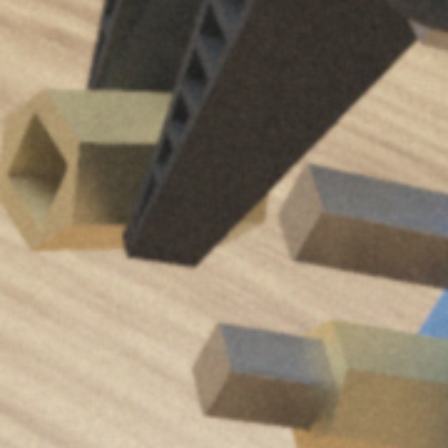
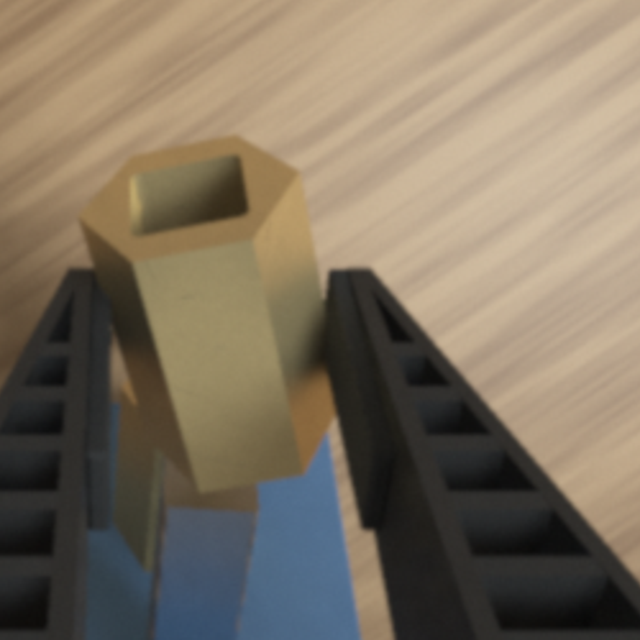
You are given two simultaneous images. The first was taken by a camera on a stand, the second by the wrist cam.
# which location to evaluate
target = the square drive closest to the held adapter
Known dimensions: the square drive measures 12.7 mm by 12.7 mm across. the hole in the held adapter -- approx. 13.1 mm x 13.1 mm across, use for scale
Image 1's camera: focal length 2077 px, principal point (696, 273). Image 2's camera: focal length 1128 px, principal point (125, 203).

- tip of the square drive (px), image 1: (299, 211)
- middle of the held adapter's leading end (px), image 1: (231, 171)
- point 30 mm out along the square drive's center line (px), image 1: (130, 177)
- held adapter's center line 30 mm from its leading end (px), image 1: (69, 170)
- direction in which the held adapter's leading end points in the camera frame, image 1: [0.67, -0.03, 0.74]
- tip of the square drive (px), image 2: (210, 474)
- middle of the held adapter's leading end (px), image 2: (243, 421)
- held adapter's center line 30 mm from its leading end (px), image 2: (197, 234)
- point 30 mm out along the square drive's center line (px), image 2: (233, 302)
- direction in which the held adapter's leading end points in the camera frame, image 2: [0.23, 0.82, 0.53]
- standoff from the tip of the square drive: 13.2 mm
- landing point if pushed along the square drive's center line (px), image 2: (233, 492)
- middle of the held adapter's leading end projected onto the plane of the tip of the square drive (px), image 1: (303, 187)

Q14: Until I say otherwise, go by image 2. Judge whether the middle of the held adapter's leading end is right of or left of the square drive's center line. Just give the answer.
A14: right

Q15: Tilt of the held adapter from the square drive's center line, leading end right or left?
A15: right

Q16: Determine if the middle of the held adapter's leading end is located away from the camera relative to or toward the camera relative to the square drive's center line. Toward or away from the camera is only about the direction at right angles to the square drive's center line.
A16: toward

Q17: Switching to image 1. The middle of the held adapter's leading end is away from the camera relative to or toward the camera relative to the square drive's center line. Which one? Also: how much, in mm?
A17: away, 0.6 mm

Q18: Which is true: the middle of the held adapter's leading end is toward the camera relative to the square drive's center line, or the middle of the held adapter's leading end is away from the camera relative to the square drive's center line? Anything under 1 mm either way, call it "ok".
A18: ok
